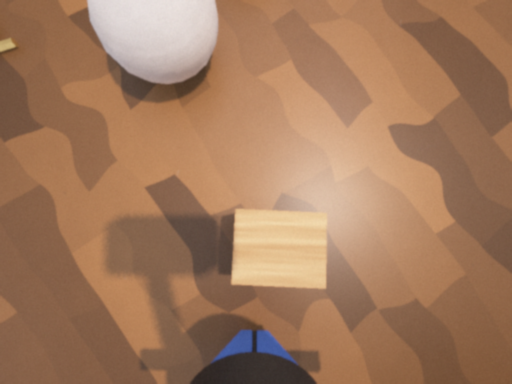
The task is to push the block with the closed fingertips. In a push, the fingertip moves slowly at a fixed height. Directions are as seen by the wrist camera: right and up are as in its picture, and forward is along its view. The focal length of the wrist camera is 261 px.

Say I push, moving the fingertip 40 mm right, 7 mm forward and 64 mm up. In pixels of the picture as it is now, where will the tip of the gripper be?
(316, 235)

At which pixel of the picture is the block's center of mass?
(276, 244)

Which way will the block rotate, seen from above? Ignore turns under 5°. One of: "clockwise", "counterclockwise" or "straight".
counterclockwise
